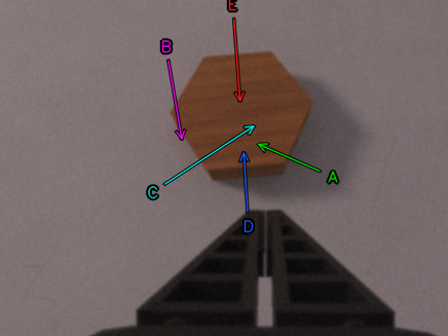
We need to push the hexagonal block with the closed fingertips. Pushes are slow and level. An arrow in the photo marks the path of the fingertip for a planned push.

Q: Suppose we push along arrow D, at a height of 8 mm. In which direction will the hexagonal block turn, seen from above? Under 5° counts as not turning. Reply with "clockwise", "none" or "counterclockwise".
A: none
